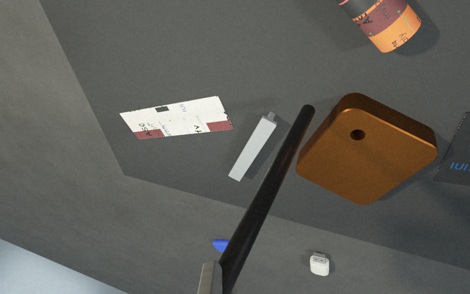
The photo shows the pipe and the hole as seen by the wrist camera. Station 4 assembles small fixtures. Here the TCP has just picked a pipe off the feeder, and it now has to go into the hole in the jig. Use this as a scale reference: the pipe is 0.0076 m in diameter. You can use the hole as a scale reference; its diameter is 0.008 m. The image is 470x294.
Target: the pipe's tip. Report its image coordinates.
(308, 110)

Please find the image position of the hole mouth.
(357, 134)

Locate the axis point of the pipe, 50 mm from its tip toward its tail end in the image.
(278, 169)

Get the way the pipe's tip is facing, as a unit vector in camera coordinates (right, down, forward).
[0.43, -0.59, 0.68]

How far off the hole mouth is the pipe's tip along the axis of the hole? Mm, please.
4 mm

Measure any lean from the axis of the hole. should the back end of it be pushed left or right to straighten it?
right

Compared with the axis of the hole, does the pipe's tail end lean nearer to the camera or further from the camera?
Nearer

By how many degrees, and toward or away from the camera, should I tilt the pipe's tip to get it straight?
5 degrees, toward the camera.

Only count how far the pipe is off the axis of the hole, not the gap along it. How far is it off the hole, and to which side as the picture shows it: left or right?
28 mm to the left

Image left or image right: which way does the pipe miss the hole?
Image left

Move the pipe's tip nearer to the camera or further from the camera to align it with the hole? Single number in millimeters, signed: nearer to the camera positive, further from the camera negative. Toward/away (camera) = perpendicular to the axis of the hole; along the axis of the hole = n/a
-16
